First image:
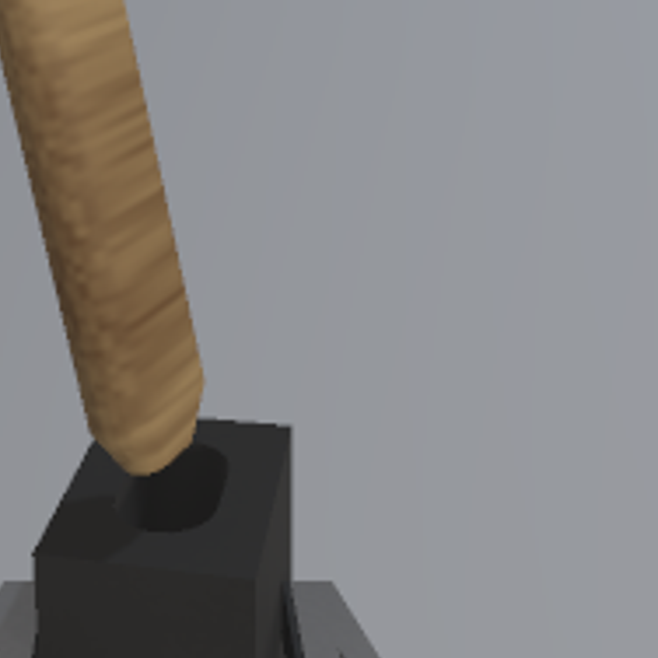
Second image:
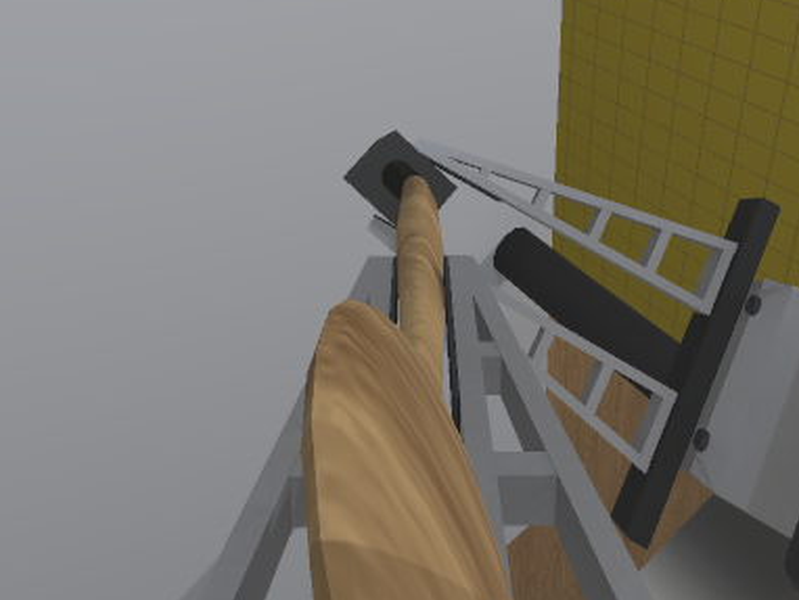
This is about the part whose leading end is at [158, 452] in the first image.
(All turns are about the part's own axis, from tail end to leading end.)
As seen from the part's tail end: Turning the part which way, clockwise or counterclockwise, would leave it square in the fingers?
clockwise

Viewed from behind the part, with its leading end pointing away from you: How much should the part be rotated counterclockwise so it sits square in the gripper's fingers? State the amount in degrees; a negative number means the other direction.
-26

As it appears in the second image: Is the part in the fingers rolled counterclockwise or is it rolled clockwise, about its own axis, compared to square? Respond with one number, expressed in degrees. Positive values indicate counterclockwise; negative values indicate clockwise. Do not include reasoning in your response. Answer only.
+26
